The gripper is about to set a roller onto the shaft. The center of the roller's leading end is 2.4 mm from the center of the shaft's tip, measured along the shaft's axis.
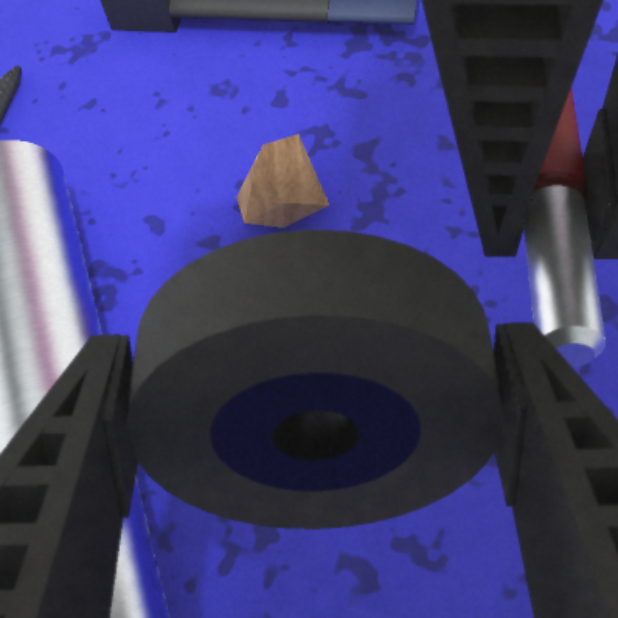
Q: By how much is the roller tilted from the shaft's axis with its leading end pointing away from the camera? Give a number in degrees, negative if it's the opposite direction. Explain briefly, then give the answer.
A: Leading end at (313, 348)
10 mm back along its center line: (315, 415)
If it were straight, that would be at (309, 419)
The difference has a component of 3.6 px towards the camera
At about 4.39 px/mm, that's 3.6 / 4.39 = 0.8 mm
Its back end leans asin(0.8 / 10) = 5° that way, so its leading end points away from the camera
Answer: 5

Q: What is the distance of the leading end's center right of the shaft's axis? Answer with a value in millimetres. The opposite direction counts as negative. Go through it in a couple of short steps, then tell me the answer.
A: Leading end at (313, 348), shaft at (572, 355)
Gap along the axis ≈ 2.4 mm
Pushed straight on, it lands at (314, 332)
Its miss has a component of 257.0 px left
Scale that way ≈ 8.04 px/mm
Offset = 257.0 / 8.04 = 32.0 mm
Answer: -32.0

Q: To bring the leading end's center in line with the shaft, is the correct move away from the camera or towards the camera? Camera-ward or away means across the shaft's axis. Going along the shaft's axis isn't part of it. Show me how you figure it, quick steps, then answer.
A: Leading end at (313, 348), shaft at (572, 355)
Gap along the axis ≈ 2.4 mm
Pushed straight on, it lands at (314, 332)
Its miss has a component of 32.2 px towards the camera
Scale that way ≈ 4.42 px/mm
Offset = 32.2 / 4.42 = 7.3 mm
Answer: Away

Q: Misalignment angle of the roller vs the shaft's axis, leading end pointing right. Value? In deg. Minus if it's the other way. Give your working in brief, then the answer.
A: Leading end at (313, 348)
10 mm back along its center line: (315, 415)
If it were straight, that would be at (309, 419)
The difference has a component of 6.3 px right
At about 8.49 px/mm, that's 6.3 / 8.49 = 0.7 mm
Its back end leans asin(0.7 / 10) = 4° that way, so its leading end points left
Answer: -4

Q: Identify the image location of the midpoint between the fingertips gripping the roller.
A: (314, 378)

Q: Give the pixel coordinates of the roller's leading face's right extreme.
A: (488, 332)

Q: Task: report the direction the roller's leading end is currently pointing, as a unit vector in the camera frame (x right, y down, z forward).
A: [-0.03, -0.74, 0.67]

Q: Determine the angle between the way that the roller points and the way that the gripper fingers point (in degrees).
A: 13°

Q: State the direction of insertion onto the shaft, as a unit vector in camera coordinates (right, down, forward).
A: [0.04, -0.80, 0.60]
